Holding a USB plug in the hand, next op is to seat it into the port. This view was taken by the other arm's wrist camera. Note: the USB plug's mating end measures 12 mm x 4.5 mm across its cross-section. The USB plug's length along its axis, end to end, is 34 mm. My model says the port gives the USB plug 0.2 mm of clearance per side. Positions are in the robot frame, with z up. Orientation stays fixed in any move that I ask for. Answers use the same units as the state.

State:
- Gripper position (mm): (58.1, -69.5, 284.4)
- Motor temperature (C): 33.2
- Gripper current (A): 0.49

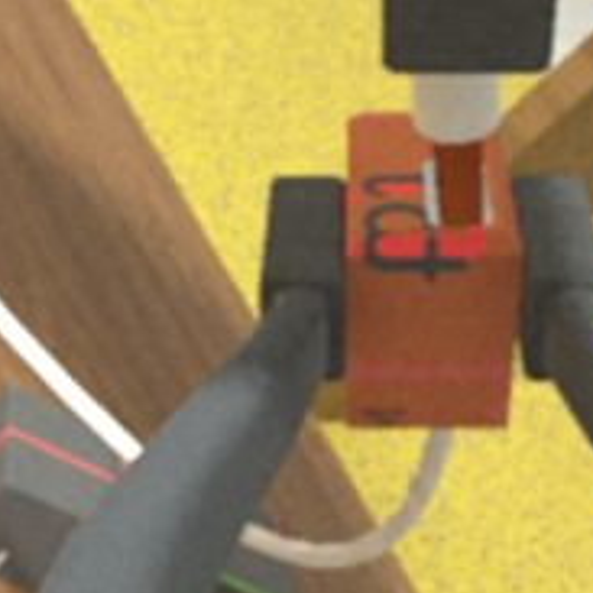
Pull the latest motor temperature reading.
33.2 C
